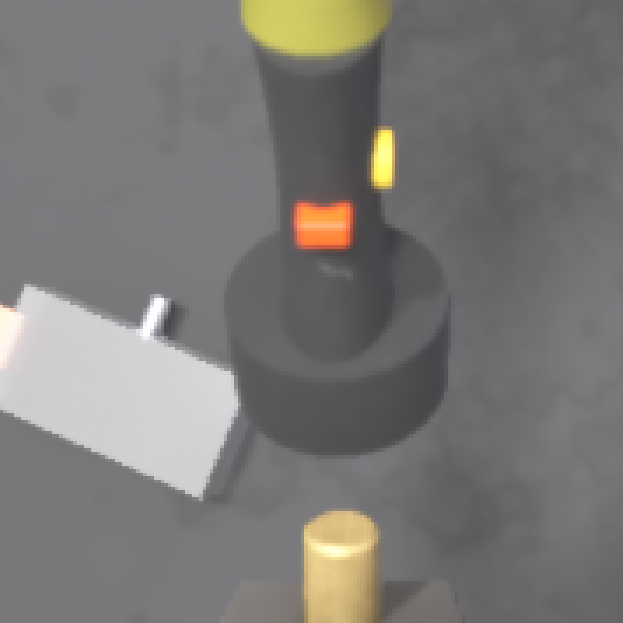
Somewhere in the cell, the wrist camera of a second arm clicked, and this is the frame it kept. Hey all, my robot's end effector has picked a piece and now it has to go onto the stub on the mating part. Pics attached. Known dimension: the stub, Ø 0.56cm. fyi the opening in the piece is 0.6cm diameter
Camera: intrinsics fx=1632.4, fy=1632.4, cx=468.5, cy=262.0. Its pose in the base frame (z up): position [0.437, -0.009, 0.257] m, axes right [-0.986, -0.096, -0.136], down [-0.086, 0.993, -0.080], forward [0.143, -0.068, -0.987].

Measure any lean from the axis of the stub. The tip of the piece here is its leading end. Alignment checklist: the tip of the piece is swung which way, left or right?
right
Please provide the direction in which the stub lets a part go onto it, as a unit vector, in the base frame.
[0.00, 0.88, -0.47]
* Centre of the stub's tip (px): (341, 528)
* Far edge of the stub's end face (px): (341, 508)
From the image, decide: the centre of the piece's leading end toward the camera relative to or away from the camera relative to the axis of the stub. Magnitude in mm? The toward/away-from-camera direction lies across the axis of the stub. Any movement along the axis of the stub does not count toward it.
Toward, 2 mm
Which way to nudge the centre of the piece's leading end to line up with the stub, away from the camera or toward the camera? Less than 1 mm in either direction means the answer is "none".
Away
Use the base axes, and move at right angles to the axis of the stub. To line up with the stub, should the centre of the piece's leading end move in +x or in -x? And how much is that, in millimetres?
+x, 1 mm
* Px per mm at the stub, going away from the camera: 7.6
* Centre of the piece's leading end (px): (342, 375)
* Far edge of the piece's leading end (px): (339, 297)
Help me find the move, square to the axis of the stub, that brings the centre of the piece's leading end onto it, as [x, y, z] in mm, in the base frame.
[0.5, -0.7, -1.3]
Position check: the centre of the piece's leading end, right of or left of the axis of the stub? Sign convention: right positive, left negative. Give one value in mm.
0
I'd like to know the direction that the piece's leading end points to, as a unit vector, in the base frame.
[0.05, 0.65, -0.76]
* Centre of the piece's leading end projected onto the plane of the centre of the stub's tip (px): (344, 541)
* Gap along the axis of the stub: 13 mm
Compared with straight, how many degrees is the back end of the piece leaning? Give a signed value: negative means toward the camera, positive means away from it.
-21.6°
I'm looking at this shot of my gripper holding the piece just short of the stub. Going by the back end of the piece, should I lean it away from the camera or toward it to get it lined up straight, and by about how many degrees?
Away from the camera, 21.6°
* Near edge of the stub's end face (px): (342, 550)
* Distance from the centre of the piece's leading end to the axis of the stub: 2 mm
